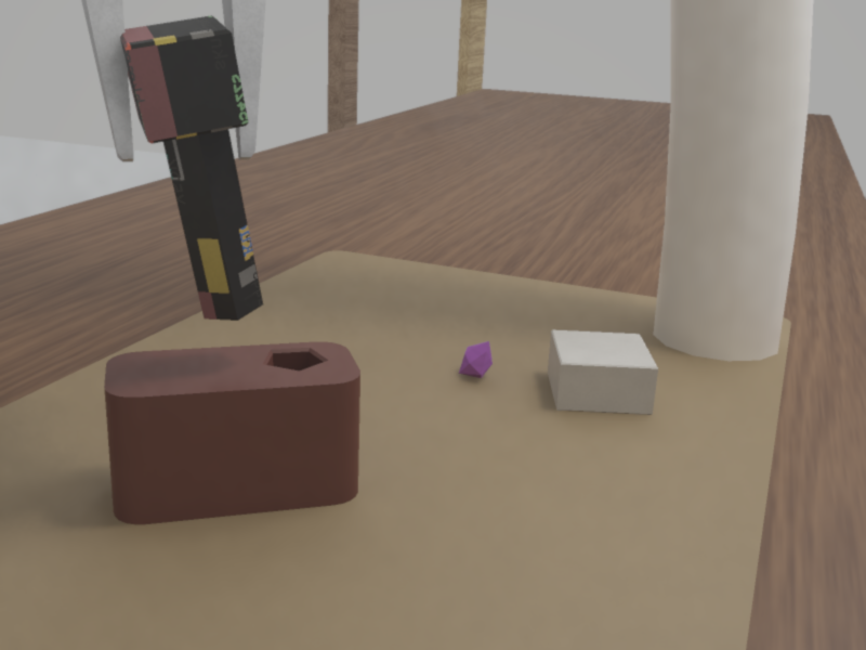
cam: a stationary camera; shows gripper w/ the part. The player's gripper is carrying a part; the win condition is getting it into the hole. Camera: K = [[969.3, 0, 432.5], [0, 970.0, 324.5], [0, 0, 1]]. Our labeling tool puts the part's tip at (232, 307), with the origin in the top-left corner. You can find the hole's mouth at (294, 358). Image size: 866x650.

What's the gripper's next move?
Tilt the part's back end 9 deg right and 7 deg away from the camera, pivoting on its tip. Twist it 4 deg clockwise, as seen from its back end. Move the part 20 mm right and 3 mm away from the camera. Then push it straight in.
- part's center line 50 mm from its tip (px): (200, 158)
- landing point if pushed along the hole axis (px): (233, 362)
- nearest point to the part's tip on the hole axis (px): (294, 304)
